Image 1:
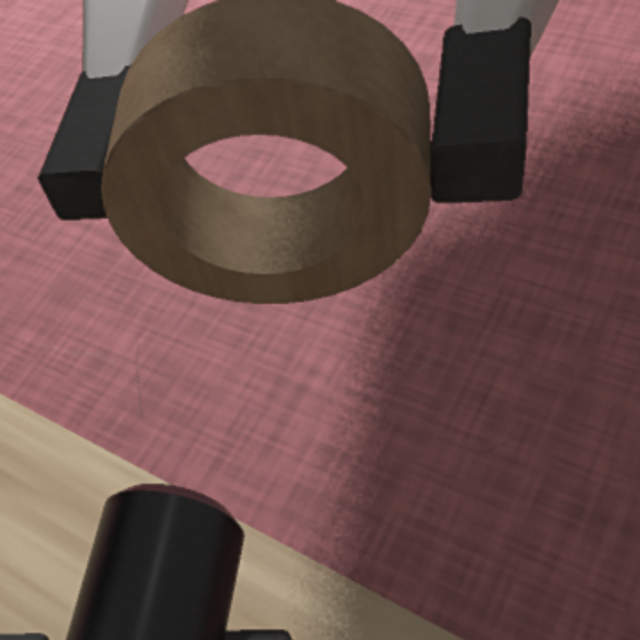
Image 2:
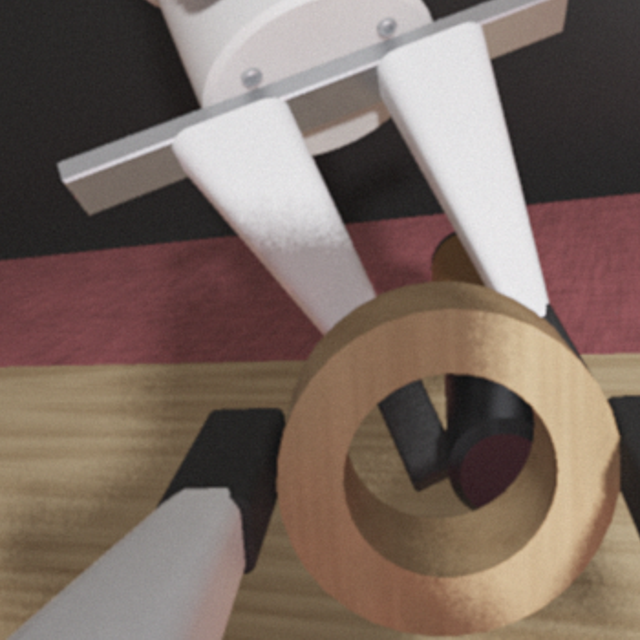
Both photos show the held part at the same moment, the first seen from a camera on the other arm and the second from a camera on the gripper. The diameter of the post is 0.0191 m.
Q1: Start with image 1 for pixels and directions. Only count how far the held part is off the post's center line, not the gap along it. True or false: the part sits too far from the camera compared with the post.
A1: False
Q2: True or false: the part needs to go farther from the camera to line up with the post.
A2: True
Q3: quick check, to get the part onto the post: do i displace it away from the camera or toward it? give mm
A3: away from the camera, 26.0 mm
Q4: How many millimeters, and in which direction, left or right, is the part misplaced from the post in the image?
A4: 1.4 mm, right
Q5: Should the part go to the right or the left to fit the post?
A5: It should go to the left.
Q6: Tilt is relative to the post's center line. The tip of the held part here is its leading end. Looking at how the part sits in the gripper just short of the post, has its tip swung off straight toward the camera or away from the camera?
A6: Its tip has swung 2° away from the camera.
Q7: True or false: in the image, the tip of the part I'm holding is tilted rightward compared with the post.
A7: True
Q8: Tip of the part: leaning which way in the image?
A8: Right
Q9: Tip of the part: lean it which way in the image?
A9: Left
